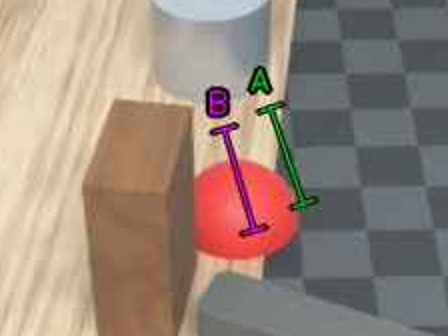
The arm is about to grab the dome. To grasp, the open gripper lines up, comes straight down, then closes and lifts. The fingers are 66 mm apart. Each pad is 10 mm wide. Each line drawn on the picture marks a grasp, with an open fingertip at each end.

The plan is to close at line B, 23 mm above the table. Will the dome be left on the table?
Yes
